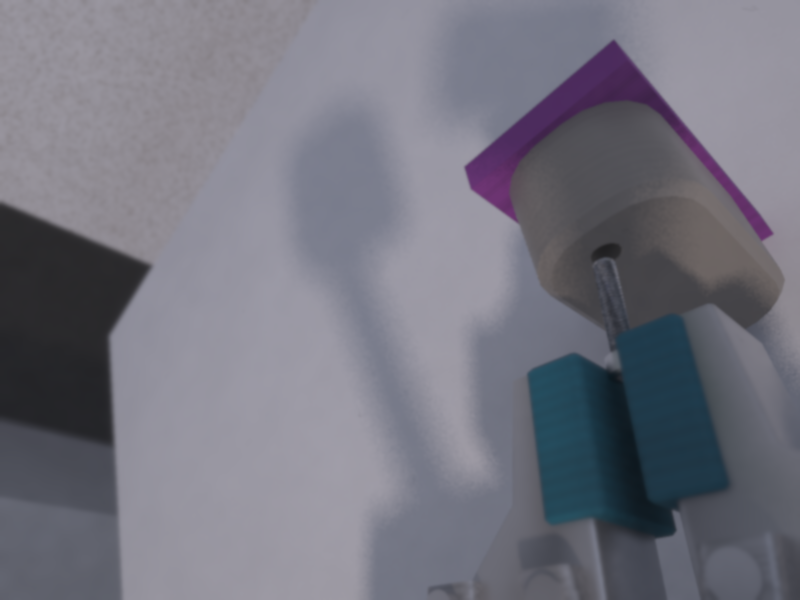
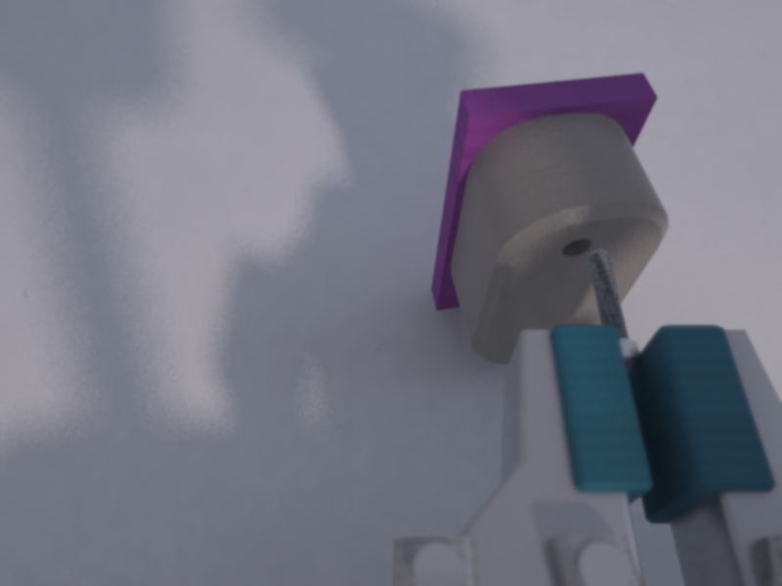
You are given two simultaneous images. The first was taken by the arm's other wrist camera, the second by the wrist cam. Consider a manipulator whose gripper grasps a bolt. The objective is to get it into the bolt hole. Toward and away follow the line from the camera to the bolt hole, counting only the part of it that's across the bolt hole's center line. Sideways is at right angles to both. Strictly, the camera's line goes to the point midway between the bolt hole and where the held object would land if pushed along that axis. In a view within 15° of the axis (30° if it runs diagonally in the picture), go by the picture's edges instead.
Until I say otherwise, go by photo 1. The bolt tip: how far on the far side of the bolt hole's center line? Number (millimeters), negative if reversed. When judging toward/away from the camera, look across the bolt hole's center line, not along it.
-4

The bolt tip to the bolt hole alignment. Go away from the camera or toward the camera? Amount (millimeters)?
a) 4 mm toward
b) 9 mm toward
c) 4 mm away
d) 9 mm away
c

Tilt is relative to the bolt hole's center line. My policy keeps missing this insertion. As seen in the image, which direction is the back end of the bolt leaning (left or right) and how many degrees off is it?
Left, 9 degrees

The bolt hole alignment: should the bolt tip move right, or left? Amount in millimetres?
1 mm right

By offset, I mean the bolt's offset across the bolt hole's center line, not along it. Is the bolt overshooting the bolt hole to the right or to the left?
left

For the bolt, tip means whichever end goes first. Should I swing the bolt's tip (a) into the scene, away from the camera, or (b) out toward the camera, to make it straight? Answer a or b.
a

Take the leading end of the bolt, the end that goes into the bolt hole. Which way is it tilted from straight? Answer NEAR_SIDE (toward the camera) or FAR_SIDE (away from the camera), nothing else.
NEAR_SIDE
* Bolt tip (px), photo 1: [603, 264]
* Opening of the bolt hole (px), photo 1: [606, 254]
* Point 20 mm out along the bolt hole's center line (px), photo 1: [659, 370]
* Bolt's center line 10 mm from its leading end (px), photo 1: [617, 327]
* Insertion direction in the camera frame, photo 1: [-0.12, -0.77, 0.62]
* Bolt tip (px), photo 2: [598, 256]
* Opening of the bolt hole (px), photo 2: [577, 248]
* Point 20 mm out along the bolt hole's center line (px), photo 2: [626, 370]
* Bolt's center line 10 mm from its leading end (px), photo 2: [612, 318]
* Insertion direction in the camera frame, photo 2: [-0.17, -0.84, 0.52]
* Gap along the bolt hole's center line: 4 mm
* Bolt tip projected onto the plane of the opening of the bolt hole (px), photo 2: [587, 231]
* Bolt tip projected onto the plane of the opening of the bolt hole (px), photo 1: [593, 241]

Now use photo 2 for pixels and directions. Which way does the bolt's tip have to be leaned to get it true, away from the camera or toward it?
Toward

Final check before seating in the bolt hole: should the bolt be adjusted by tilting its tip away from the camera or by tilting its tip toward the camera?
It should be adjusted by tilting its tip 5° toward the camera.

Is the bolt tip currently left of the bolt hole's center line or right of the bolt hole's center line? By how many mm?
2 mm right

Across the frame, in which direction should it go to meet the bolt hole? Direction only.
left
